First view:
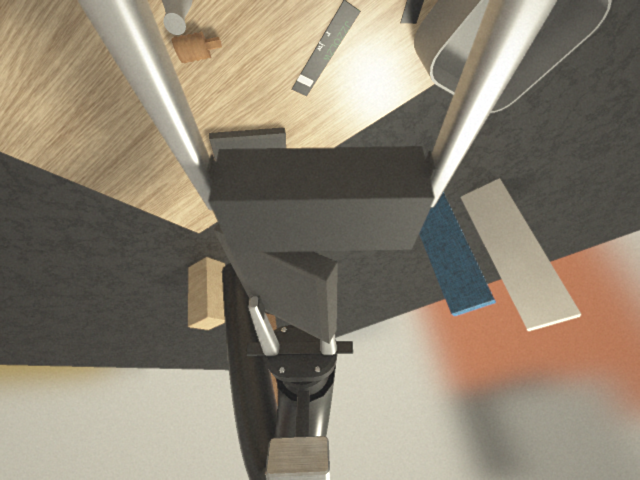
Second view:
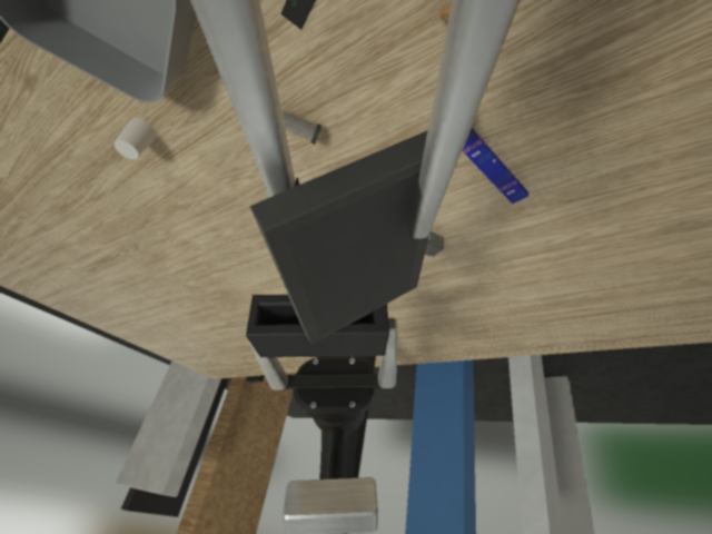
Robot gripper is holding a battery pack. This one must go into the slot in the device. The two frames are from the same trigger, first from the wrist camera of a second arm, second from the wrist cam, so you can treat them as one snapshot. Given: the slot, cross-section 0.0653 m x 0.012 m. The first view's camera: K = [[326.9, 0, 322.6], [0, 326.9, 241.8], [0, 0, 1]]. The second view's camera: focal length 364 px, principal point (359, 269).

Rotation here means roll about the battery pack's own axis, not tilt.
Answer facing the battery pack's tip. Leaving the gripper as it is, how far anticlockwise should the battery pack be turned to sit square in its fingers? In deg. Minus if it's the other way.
29
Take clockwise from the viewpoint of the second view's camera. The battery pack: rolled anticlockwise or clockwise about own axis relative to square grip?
Anticlockwise
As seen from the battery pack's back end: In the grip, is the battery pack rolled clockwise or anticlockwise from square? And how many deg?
29° anticlockwise
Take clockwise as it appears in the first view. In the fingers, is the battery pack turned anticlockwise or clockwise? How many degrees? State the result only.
29° clockwise
